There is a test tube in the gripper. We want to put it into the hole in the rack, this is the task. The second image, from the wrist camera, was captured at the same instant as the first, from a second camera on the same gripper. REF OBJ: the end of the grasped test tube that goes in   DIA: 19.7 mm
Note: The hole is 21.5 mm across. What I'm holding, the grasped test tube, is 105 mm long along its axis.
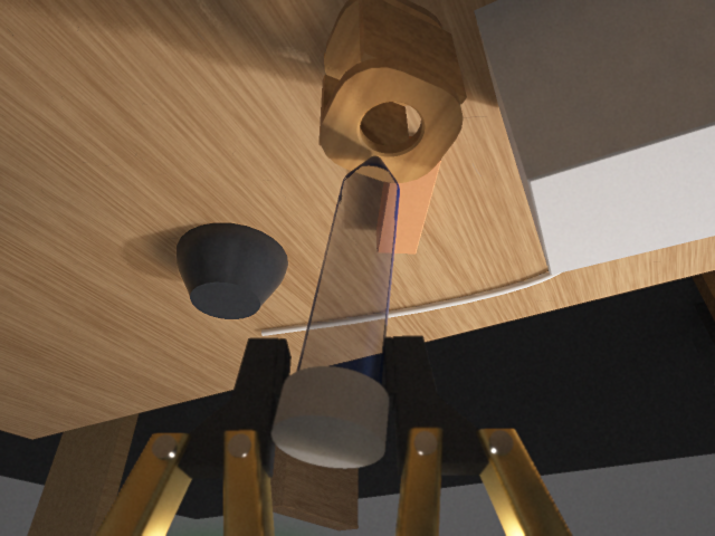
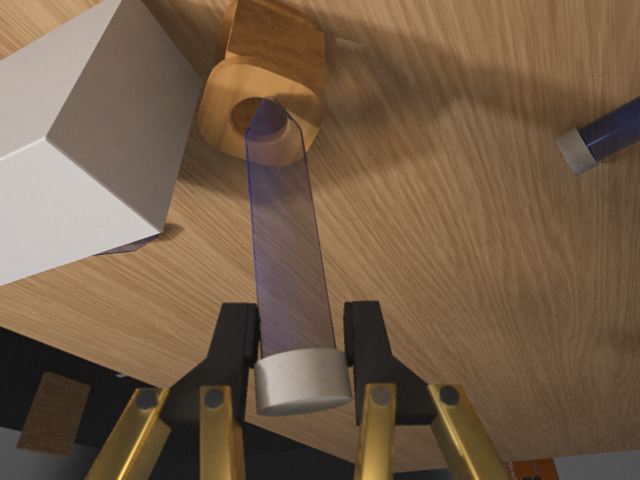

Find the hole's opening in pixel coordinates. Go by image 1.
(390, 130)

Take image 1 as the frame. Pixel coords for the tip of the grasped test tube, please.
(375, 161)

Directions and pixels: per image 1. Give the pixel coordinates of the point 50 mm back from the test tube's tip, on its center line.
(359, 258)

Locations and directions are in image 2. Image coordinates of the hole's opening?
(259, 122)

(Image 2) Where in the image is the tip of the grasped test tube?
(269, 100)

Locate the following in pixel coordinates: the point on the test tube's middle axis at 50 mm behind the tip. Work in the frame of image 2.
(283, 217)

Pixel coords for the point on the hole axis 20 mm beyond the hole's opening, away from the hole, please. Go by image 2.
(255, 158)

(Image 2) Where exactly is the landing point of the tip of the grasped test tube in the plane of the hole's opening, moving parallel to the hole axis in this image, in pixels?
(270, 96)

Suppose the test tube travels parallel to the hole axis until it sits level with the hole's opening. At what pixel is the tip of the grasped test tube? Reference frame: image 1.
(375, 157)

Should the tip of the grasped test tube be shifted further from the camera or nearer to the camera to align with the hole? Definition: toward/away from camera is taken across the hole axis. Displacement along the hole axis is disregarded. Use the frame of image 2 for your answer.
further

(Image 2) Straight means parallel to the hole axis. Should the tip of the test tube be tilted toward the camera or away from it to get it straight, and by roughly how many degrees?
Away from the camera, 6°

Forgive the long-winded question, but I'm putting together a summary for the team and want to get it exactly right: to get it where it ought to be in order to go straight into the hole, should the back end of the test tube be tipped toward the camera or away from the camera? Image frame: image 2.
Toward

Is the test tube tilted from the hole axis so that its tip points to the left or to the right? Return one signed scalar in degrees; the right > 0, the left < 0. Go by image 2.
-9
